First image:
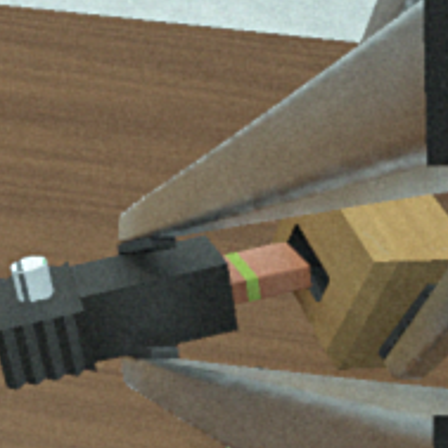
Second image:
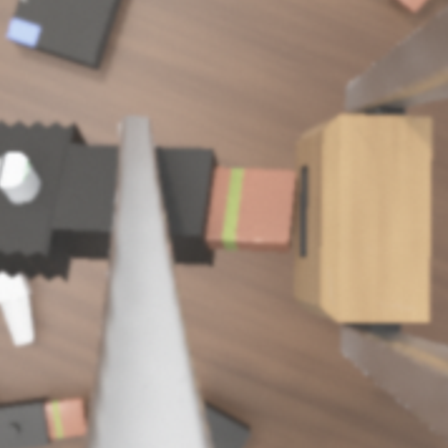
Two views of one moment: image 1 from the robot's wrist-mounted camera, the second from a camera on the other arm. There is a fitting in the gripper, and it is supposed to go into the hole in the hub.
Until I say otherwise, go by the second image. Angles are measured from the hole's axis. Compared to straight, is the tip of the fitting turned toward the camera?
Yes
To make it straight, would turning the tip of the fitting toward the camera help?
No
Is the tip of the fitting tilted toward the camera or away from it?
toward
